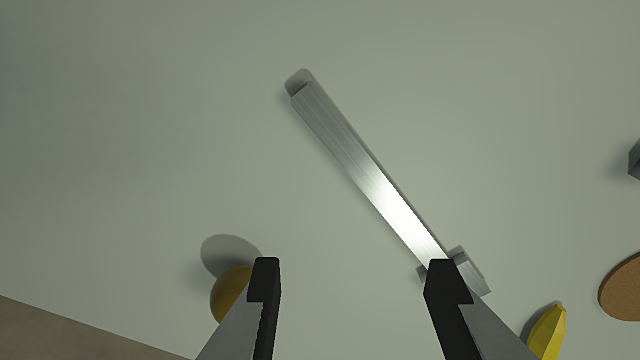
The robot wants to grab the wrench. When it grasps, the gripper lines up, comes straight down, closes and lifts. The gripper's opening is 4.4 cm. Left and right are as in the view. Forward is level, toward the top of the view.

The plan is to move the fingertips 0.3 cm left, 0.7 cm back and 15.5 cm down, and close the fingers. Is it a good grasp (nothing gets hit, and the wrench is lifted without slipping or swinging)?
No.

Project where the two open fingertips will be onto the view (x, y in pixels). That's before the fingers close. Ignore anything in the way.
[300, 128] and [361, 128]

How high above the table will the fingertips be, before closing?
0.7 cm

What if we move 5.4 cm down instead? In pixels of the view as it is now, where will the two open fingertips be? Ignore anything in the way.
[293, 187] and [392, 188]

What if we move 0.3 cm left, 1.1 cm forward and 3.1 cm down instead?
[279, 193] and [398, 194]

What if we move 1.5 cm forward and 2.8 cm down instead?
[286, 187] and [410, 188]
